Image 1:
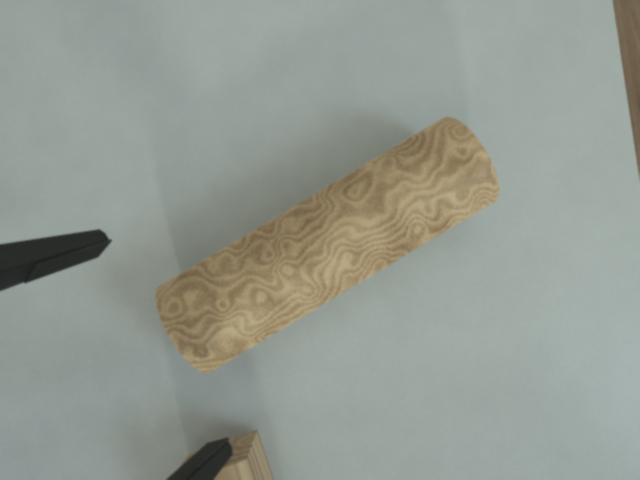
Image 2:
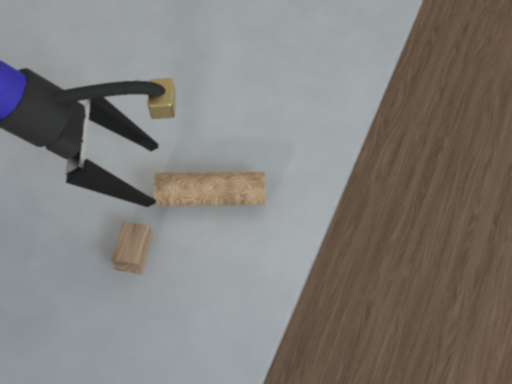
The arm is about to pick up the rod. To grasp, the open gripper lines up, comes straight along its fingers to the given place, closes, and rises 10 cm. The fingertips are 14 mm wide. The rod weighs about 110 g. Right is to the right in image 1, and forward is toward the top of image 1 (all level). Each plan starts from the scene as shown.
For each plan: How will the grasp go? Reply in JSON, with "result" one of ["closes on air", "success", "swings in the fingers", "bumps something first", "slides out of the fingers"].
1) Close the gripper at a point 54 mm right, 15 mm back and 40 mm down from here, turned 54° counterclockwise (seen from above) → {"result": "bumps something first"}
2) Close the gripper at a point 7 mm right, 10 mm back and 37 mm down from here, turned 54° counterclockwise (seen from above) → {"result": "slides out of the fingers"}
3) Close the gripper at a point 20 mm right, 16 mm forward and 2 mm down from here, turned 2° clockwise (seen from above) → {"result": "closes on air"}
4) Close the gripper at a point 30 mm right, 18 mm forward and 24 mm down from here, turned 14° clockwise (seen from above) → {"result": "success"}
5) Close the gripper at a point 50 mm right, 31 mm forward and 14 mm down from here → {"result": "slides out of the fingers"}
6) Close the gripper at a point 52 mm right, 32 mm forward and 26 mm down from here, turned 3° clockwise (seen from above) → {"result": "success"}
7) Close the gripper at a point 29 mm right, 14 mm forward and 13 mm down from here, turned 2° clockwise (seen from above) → {"result": "slides out of the fingers"}
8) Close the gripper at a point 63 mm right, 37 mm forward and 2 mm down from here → {"result": "closes on air"}
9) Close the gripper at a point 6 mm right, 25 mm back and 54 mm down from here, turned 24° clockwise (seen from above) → {"result": "bumps something first"}
